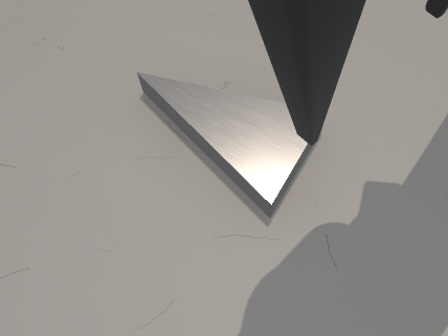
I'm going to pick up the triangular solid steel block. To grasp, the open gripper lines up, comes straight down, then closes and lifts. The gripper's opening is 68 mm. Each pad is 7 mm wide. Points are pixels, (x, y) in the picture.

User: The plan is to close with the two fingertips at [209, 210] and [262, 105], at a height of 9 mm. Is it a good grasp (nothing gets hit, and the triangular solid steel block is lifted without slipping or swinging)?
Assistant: Yes
